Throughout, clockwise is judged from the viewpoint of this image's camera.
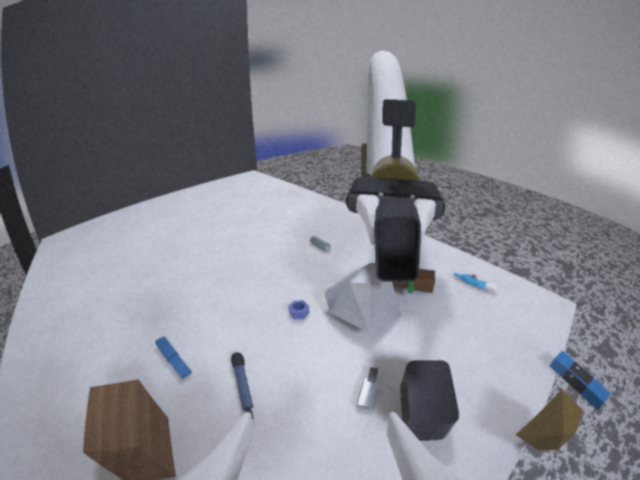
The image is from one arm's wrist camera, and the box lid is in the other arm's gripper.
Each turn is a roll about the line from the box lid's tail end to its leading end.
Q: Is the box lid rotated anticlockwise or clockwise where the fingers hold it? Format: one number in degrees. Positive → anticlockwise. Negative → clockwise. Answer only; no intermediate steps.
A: 5

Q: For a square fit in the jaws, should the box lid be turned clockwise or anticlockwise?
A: Clockwise
